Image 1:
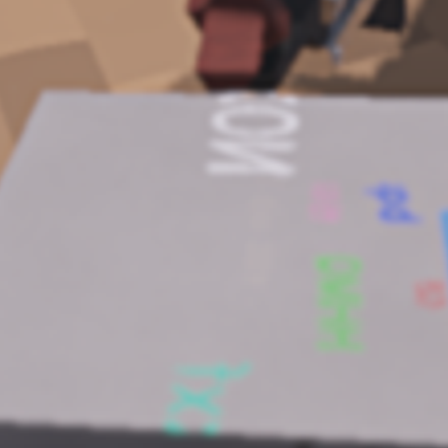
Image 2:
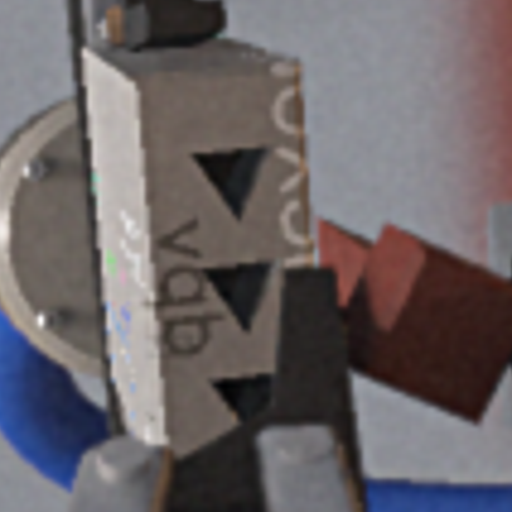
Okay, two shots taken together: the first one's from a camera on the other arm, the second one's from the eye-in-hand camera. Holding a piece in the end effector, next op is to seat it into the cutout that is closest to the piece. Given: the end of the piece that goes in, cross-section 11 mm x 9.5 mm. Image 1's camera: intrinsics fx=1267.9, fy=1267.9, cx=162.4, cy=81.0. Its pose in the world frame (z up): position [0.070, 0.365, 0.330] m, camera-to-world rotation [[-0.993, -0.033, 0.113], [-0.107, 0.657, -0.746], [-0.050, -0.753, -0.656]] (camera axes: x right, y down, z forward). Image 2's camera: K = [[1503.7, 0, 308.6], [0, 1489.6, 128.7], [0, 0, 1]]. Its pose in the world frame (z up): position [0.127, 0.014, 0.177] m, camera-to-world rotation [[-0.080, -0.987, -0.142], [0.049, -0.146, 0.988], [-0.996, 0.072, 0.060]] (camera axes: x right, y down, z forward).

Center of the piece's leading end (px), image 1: (225, 87)
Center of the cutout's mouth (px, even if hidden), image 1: (171, 191)
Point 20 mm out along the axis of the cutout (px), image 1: (186, 127)
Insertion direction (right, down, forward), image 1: [-0.12, 0.41, -0.90]
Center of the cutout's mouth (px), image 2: (235, 174)
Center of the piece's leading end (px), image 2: (342, 254)
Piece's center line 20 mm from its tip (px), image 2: (387, 288)
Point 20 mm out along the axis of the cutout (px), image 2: (261, 194)
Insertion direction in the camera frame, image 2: [-0.24, -0.12, 0.96]
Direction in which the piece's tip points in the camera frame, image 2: [-0.24, -0.12, 0.96]
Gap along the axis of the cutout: 45.3 mm
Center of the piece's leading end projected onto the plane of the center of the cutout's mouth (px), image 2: (266, 196)
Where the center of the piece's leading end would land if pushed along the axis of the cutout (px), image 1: (201, 222)

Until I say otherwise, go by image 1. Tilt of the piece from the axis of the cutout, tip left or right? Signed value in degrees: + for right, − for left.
0

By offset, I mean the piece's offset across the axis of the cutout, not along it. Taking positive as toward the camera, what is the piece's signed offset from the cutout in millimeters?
-3.9 mm

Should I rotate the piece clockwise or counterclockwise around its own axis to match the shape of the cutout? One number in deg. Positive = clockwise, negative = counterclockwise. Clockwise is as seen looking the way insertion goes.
-30

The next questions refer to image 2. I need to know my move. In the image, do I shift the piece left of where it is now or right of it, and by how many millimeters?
Left of it, 5.0 mm

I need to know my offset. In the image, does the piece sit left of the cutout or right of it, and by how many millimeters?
Right of it, 5.0 mm
